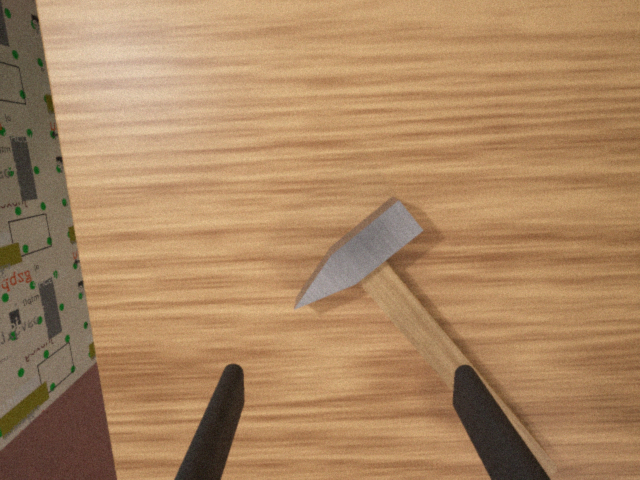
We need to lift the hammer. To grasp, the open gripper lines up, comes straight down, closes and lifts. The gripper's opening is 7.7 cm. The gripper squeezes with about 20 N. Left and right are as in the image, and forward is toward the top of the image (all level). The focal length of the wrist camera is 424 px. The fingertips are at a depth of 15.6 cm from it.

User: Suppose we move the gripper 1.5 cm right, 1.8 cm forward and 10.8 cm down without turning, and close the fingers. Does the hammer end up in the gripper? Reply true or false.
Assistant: true

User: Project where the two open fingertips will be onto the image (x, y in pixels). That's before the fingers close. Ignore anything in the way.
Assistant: (299, 264) and (425, 265)

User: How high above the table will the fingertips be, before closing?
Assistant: 1.6 cm

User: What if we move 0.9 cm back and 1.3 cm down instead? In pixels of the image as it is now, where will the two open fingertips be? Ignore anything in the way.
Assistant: (250, 389) and (442, 390)

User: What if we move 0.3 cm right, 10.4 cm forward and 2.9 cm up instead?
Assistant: (221, 74) and (526, 74)

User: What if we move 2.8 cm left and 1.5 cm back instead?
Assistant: (172, 423) and (377, 424)
